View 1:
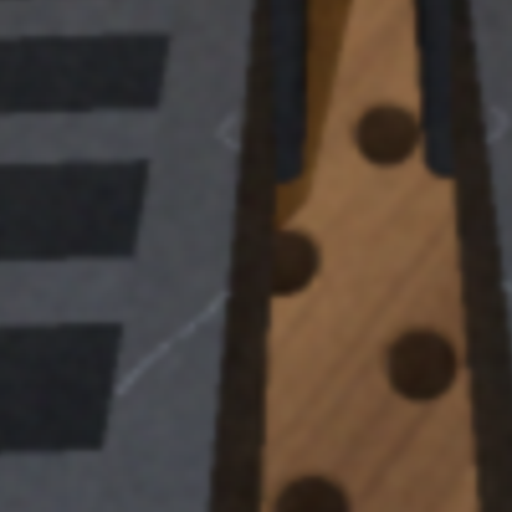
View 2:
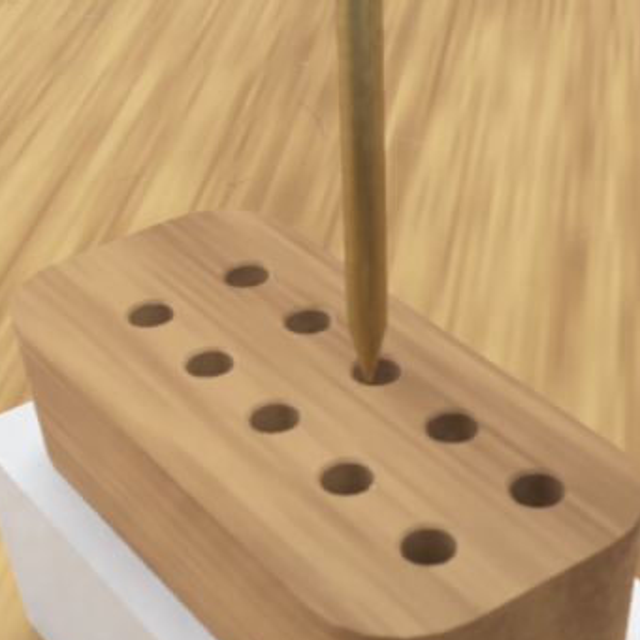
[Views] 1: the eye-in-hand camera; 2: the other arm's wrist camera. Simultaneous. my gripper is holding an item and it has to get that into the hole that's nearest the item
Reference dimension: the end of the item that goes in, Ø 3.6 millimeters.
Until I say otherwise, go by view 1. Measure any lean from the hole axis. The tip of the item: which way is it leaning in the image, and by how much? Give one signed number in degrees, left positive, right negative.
8°

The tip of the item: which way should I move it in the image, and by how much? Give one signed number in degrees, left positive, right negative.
-8°

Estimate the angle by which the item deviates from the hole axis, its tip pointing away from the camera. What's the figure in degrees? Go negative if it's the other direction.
0

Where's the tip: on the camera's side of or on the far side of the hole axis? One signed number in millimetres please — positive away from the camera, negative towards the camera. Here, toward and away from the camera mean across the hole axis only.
-2.7

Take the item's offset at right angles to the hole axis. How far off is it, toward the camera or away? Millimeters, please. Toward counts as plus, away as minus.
+2.7 mm
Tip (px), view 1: (277, 227)
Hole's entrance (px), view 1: (283, 260)
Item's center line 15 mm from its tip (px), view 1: (298, 120)
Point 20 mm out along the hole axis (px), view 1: (273, 132)
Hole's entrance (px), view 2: (347, 476)
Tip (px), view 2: (368, 380)
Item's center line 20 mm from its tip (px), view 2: (362, 151)
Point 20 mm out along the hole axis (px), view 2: (334, 289)
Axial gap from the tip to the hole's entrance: 11.2 mm
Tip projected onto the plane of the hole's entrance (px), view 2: (373, 479)
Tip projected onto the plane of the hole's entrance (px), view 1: (282, 295)
